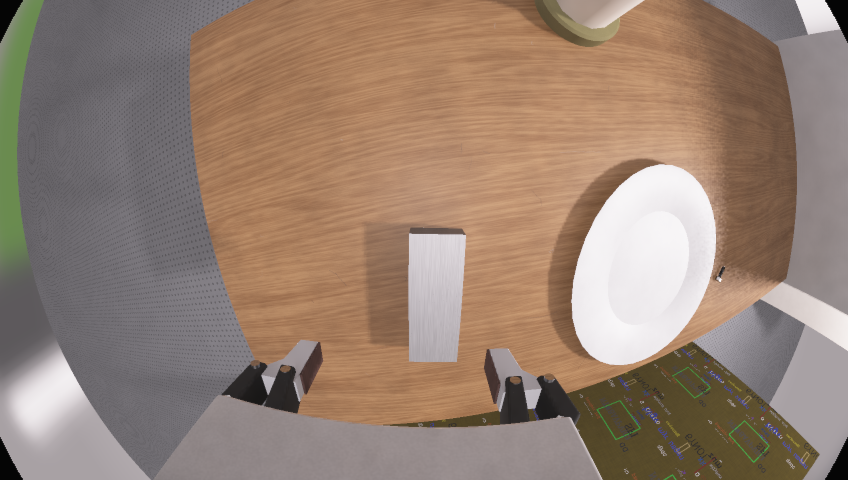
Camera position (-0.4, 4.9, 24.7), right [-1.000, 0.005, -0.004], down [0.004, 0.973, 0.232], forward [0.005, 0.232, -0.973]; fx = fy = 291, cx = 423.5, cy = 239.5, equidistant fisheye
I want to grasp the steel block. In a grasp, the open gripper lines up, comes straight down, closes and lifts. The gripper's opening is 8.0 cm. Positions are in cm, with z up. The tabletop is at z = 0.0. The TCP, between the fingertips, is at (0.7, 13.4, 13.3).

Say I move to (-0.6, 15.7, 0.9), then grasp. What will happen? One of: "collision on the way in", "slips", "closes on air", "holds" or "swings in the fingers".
holds

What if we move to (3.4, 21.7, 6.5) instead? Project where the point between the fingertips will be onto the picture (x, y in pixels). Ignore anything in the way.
(378, 387)

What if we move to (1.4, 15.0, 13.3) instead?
(389, 383)
